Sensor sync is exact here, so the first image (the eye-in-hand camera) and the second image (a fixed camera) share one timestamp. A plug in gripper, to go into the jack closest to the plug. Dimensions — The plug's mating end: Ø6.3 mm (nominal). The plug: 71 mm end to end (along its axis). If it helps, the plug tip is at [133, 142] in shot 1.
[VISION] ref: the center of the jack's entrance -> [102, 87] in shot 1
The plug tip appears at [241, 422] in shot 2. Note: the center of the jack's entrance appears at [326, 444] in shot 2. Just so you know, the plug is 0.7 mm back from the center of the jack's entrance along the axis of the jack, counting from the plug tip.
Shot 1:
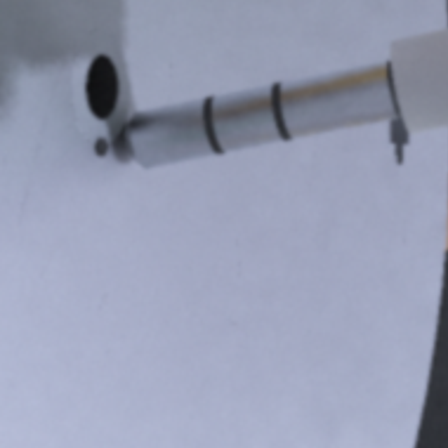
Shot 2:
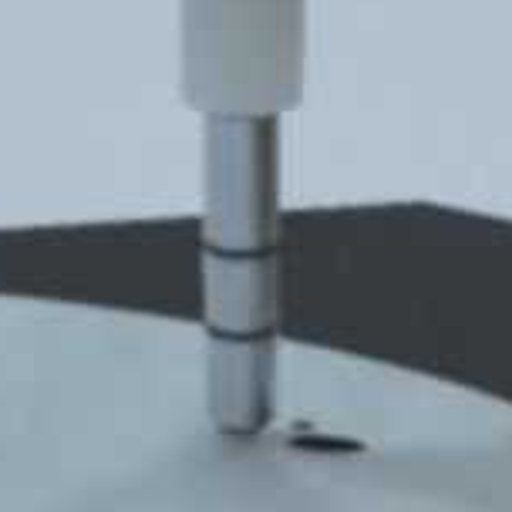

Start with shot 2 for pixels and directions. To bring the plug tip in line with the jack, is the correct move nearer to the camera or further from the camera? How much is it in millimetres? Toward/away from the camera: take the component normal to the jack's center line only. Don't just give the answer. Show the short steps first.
Shot 2: leading end at [241, 422], jack at [326, 444]
Shot 1: leading end at [133, 142], jack at [102, 87]
Let g be the gap along the axis, d the offset away from shot 2's camera, and s the offset to the right in shot 2
s ≈ -7.4 mm
In shot 2 it looks 1.4 mm out along the axis: 0.98 g + 0.22 d = 1.4
In shot 1 it looks 6.0 mm across the axis (down is positive): 0.92 d - 0.4 s = 6.0
Solving: g = 0.7 mm, d = 3.3 mm
=> 3.3 mm nearer
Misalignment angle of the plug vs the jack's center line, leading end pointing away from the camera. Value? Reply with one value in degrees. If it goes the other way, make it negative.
+13
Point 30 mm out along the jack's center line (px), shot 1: [375, 84]
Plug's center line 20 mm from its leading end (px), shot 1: [311, 105]
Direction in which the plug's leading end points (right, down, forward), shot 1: [-0.98, 0.20, 0.08]
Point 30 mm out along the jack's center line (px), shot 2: [350, 96]
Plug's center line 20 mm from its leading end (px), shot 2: [241, 208]
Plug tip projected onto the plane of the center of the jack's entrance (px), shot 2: [241, 430]
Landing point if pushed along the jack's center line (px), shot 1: [128, 142]
